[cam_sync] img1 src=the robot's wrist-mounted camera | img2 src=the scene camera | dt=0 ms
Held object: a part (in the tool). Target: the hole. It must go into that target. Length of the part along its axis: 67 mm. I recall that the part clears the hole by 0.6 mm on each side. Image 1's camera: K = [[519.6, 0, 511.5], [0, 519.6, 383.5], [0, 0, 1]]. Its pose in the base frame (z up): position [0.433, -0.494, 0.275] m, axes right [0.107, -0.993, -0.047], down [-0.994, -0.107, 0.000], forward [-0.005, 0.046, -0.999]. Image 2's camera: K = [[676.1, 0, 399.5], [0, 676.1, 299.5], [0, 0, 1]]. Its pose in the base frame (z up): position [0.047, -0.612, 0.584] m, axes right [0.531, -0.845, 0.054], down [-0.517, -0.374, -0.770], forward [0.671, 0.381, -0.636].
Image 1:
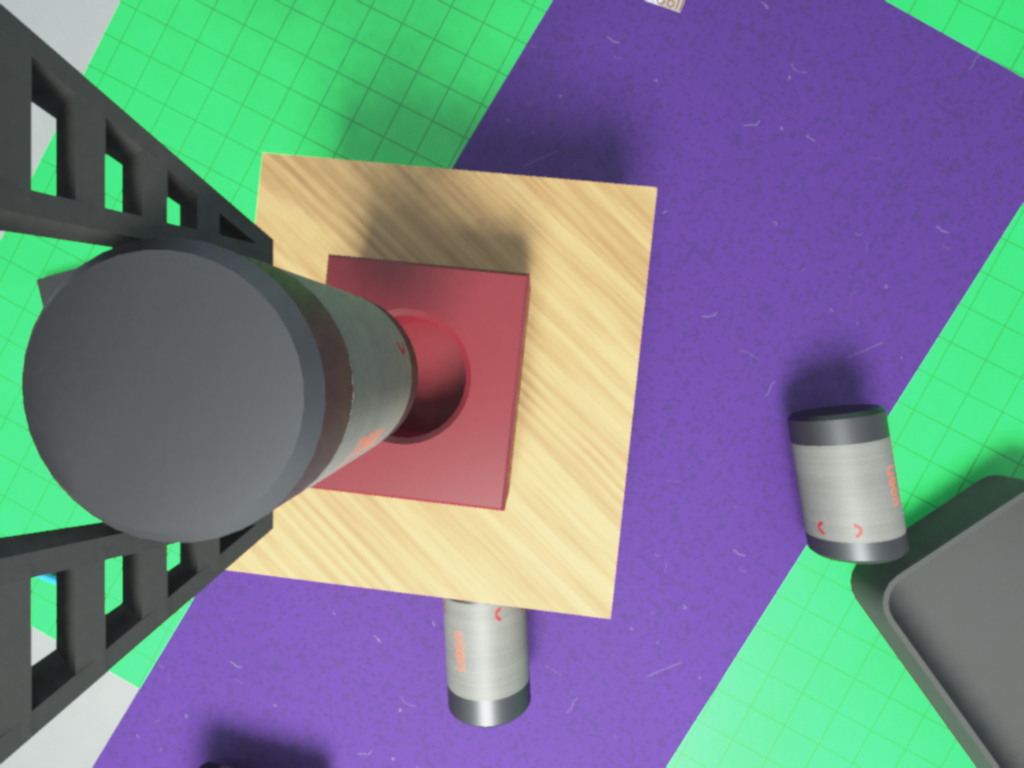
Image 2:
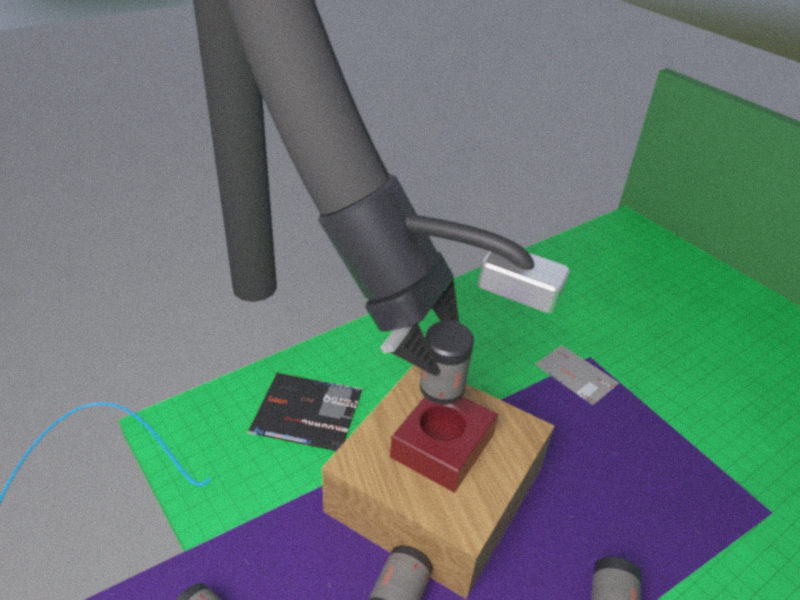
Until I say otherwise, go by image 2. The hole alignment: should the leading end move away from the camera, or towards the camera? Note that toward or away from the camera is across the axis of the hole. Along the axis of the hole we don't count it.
towards
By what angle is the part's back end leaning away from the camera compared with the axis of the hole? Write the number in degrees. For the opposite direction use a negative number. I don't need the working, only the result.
-4
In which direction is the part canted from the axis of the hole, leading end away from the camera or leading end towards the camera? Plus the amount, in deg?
4° away
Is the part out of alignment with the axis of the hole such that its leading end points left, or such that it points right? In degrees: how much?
1° left
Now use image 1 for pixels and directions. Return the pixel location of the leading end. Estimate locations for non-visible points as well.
x=341, y=373
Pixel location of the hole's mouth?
x=403, y=376
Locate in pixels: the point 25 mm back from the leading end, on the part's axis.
x=300, y=378
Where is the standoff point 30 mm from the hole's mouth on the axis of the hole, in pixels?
x=376, y=374
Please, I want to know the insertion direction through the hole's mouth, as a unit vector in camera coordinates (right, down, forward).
[0.05, 0.00, 1.00]
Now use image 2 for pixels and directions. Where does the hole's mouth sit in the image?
x=443, y=421
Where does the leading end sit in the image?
x=441, y=388
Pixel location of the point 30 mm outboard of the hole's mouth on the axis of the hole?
x=446, y=399
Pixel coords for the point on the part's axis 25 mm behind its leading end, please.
x=444, y=369
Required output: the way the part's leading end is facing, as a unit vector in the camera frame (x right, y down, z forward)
[-0.06, 0.73, 0.69]
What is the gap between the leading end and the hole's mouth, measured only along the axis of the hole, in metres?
0.0414
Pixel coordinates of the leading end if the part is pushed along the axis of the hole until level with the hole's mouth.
x=437, y=418
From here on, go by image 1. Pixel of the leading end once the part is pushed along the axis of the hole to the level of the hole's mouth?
x=387, y=376
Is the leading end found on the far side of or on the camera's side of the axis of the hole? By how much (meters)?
0.0055 m to the far side
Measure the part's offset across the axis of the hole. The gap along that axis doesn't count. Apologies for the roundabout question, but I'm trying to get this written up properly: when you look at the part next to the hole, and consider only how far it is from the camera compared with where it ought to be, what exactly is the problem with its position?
It's too far from the camera
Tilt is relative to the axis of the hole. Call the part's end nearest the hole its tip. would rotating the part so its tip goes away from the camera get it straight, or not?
no
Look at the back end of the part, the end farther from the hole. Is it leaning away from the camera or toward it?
Toward it
